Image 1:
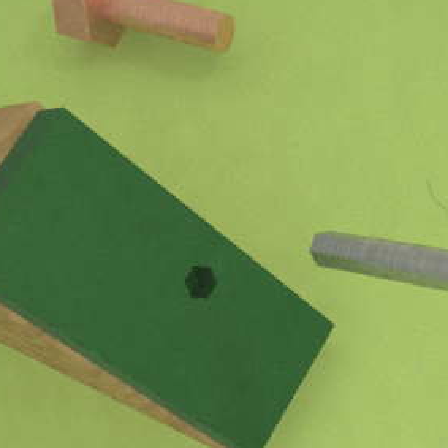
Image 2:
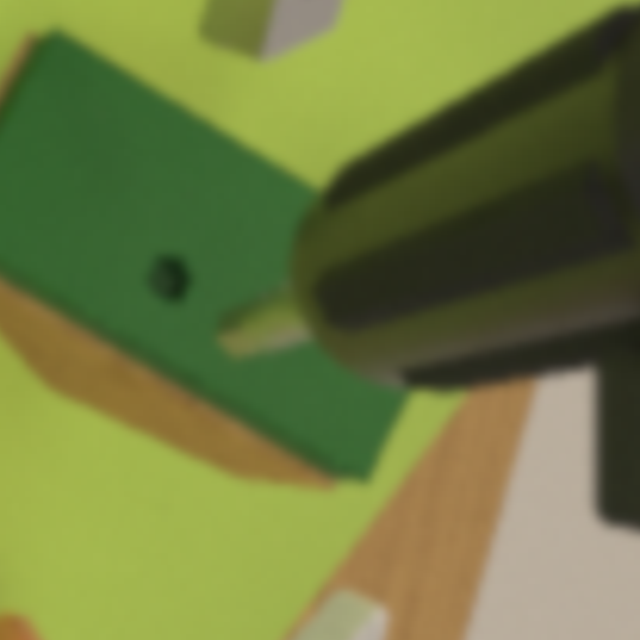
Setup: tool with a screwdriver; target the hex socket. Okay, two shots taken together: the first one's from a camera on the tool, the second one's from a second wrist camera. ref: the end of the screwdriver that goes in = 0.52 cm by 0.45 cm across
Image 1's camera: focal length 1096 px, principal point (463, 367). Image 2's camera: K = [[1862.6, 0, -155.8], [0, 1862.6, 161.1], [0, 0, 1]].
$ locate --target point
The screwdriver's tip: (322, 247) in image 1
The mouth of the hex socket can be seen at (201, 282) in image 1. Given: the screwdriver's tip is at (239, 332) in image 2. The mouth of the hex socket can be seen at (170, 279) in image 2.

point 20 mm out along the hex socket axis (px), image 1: (269, 290)
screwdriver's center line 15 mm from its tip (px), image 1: (398, 261)
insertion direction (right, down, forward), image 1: [-0.66, -0.12, 0.74]
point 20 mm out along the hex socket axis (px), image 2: (240, 268)
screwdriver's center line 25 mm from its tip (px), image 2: (319, 303)
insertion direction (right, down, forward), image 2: [-0.19, 0.12, 0.97]
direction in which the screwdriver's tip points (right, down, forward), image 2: [-0.06, 0.19, 0.98]
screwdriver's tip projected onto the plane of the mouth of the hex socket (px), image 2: (142, 339)
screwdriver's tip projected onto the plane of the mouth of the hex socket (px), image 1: (224, 241)
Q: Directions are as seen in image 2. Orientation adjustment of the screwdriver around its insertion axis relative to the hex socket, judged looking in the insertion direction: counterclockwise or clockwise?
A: clockwise
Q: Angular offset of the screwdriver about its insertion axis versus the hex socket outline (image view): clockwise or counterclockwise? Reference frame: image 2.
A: counterclockwise
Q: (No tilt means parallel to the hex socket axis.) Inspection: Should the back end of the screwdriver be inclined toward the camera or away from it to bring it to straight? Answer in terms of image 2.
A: The back end should be inclined 7° away from the camera.
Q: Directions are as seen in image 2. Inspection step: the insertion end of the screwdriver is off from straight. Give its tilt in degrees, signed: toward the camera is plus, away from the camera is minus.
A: -7°
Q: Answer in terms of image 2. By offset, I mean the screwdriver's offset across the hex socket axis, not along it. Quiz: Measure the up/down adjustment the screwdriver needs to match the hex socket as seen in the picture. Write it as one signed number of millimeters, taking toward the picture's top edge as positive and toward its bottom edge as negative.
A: +6.3 mm
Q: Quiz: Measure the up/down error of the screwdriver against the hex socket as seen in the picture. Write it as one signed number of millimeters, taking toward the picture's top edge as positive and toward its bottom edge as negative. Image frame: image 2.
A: -6.3 mm
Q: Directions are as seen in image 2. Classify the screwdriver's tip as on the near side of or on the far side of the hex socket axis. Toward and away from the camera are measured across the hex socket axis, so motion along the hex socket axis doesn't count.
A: near side
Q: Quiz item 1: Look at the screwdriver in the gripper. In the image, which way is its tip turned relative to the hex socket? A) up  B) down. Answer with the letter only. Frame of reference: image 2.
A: B
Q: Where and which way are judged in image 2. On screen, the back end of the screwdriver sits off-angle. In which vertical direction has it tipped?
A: Up
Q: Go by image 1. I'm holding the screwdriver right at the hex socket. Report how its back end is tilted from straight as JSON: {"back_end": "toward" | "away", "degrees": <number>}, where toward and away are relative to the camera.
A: {"back_end": "away", "degrees": 7}
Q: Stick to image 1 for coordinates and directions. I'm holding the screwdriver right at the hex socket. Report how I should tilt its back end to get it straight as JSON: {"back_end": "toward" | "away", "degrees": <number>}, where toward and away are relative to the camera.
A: {"back_end": "toward", "degrees": 7}
